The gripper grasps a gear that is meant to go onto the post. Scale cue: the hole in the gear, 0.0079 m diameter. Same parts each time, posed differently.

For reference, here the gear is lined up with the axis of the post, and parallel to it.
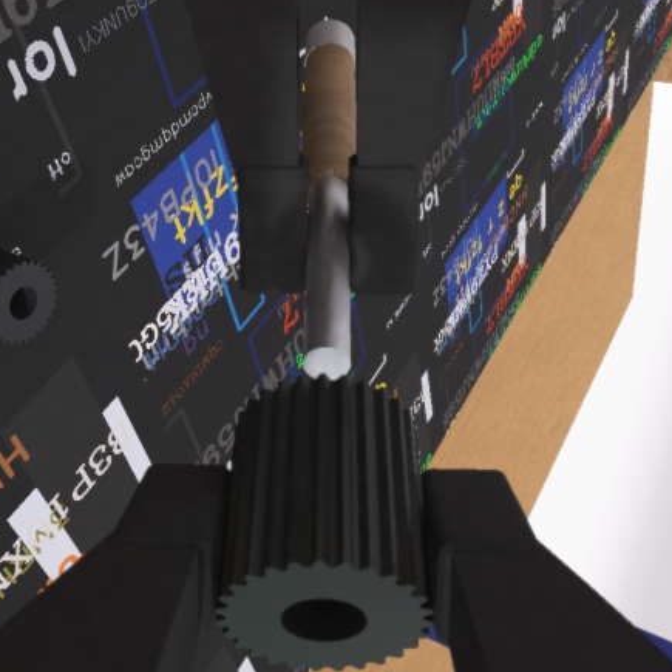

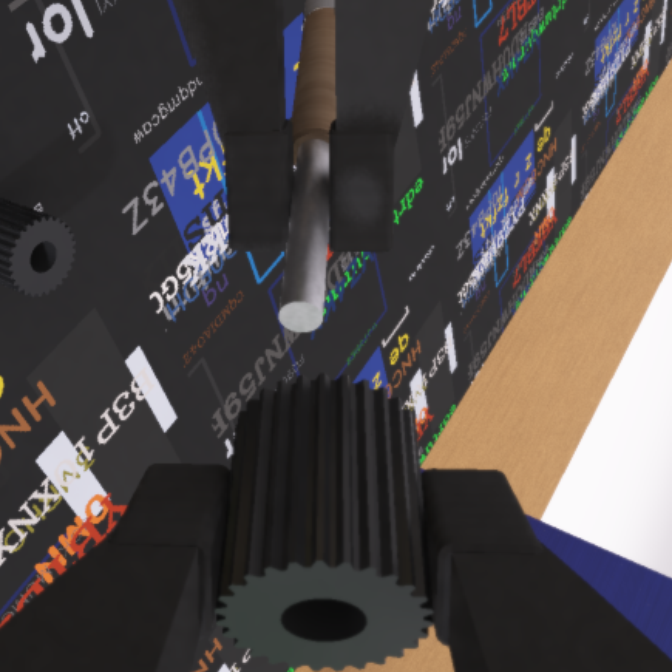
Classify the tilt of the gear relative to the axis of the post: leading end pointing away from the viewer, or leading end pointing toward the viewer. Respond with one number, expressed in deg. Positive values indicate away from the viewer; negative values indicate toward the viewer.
3
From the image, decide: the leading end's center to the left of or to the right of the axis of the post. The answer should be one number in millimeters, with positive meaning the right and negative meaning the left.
4
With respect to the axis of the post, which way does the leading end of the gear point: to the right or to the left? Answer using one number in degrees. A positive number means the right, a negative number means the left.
-2
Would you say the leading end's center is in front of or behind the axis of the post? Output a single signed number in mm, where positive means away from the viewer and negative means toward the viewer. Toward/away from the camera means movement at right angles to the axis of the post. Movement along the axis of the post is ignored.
-3
